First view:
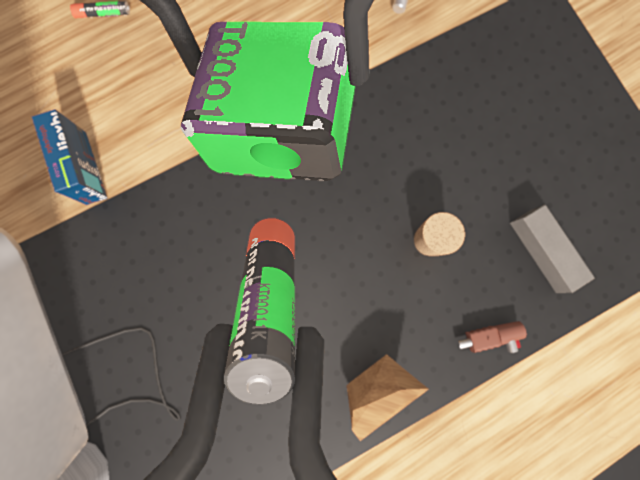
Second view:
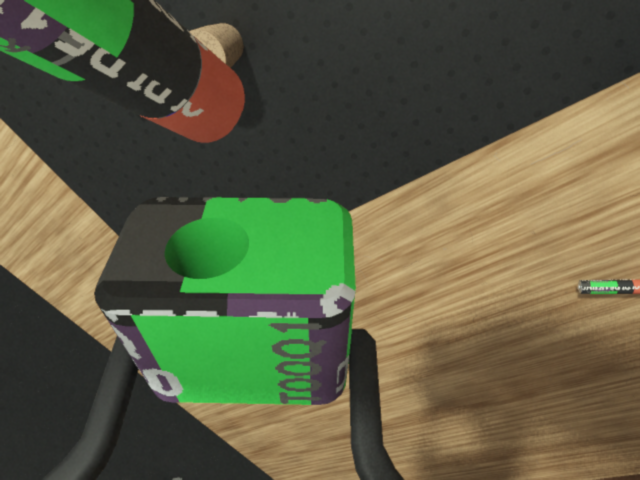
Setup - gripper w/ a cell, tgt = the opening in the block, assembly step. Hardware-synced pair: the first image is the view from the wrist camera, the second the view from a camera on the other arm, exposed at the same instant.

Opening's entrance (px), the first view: (275, 156)
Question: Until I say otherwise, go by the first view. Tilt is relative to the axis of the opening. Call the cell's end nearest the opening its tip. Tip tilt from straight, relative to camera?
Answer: 44° away from the camera.
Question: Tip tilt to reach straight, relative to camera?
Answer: 44° toward the camera.
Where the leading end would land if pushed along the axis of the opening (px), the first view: (283, 180)
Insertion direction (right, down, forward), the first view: [0.16, -0.94, 0.31]
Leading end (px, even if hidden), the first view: (272, 237)
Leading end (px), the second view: (209, 103)
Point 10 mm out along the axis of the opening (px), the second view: (191, 190)
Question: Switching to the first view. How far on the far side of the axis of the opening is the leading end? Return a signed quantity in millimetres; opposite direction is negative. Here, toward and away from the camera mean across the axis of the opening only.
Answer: 11.3
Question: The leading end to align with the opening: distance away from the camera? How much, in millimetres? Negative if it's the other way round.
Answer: -11.3
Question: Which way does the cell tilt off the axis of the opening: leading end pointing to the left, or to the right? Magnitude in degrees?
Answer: Left, 2 deg
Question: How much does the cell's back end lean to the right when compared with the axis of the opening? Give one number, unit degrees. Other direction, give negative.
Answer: 2
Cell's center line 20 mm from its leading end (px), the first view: (267, 287)
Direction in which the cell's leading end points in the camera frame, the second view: [0.28, 0.04, 0.96]
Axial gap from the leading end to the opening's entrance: 14.9 mm
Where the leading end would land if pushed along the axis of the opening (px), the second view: (226, 191)
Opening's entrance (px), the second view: (207, 246)
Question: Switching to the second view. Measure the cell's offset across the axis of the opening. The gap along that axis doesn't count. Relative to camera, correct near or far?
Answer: Near
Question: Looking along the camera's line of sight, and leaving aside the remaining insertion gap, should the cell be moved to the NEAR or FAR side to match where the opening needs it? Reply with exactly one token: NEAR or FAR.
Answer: NEAR
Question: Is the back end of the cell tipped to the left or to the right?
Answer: left
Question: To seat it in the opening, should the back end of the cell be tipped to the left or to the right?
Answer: right
